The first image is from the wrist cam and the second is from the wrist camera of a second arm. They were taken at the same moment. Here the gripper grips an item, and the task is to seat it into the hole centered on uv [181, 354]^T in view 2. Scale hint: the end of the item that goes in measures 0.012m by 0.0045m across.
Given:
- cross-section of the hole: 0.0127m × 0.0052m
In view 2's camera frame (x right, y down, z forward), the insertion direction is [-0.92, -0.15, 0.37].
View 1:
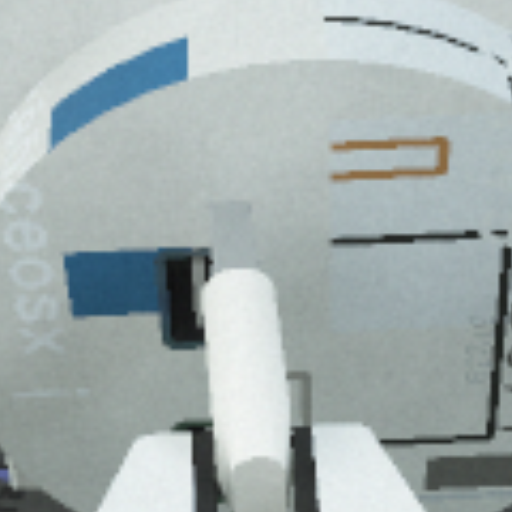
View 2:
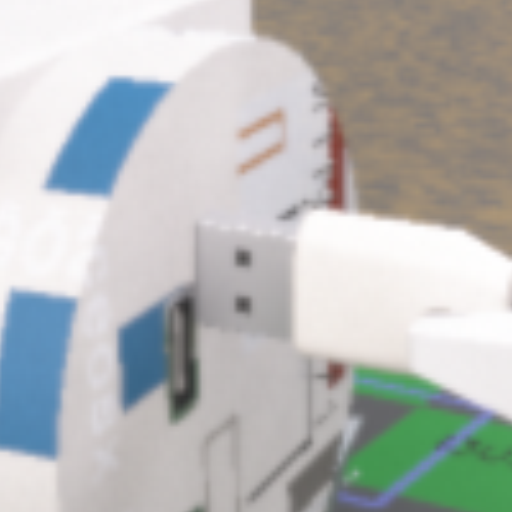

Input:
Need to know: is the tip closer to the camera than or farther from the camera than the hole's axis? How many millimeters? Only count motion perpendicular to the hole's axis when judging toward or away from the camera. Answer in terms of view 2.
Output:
farther, 1 mm
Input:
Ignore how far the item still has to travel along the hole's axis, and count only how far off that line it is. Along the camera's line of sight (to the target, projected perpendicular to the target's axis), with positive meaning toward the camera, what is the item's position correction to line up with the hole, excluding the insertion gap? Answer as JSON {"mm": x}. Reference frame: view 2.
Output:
{"mm": 1}
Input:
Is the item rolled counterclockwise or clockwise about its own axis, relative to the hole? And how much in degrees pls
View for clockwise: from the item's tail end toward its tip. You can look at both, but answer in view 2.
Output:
0.0 deg
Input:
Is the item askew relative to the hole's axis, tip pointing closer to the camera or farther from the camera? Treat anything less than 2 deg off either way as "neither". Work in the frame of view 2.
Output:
closer
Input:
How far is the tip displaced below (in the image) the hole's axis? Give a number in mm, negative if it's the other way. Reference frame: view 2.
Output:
-10
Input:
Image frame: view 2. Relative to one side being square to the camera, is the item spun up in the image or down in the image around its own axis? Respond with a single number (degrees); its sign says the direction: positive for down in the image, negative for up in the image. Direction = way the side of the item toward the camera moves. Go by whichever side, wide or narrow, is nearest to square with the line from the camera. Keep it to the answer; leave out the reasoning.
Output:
21.8
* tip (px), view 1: (230, 241)
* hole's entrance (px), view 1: (191, 299)
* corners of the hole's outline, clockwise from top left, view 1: (164, 257), (212, 255), (218, 340), (172, 342)
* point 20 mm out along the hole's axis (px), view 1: (193, 433)
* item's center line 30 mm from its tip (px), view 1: (255, 458)
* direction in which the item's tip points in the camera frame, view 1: [-0.11, -0.68, 0.72]
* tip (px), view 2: (202, 266)
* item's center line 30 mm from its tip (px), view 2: (468, 310)
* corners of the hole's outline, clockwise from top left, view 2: (168, 307), (190, 291), (194, 399), (173, 416)
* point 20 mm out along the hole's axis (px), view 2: (352, 381)
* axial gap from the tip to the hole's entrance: 0 mm
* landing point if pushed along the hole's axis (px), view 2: (198, 266)
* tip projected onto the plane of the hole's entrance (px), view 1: (230, 239)
